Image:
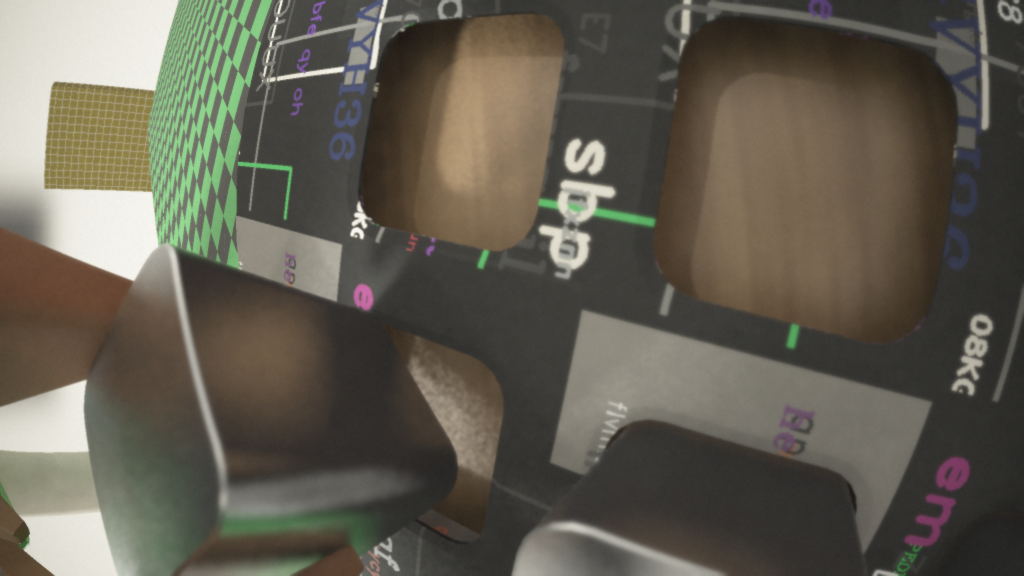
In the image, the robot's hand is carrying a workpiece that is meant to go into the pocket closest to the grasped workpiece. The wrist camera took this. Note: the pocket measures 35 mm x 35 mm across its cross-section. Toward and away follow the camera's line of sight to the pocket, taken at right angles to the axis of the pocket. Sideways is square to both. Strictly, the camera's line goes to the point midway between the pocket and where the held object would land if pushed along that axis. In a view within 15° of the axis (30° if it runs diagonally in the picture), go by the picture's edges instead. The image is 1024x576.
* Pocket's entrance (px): (402, 434)
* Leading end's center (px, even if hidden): (346, 441)
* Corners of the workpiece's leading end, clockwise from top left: (369, 300), (471, 476), (334, 571), (263, 411)
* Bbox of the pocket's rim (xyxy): [334, 308, 507, 559]
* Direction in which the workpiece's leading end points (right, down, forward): [0.39, 0.25, 0.88]
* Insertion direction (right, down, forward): [0.49, -0.07, 0.87]
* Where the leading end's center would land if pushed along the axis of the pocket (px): (385, 425)
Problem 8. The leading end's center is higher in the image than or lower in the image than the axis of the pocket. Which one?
Higher
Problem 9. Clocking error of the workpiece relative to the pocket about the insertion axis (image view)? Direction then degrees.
CW 34 deg
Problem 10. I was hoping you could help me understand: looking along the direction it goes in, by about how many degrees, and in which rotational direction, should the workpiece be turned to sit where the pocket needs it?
34° counterclockwise
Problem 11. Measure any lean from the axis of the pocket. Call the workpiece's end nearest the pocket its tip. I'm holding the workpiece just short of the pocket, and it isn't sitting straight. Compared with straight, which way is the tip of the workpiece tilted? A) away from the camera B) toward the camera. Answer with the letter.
A
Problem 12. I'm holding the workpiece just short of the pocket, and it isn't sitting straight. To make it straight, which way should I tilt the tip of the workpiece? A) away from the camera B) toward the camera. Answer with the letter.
B
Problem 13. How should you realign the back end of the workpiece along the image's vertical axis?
Tilt it down
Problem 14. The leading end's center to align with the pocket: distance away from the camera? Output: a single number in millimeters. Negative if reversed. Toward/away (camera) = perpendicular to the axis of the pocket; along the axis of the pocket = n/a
-3.1
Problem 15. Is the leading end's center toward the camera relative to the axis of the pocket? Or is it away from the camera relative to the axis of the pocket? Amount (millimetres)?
Away, 3.1 mm
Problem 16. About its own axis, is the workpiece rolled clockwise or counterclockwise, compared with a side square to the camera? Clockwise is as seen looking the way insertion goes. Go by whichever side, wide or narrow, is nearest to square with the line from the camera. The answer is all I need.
Counterclockwise
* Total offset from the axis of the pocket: 4.0 mm
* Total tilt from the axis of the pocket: 19°
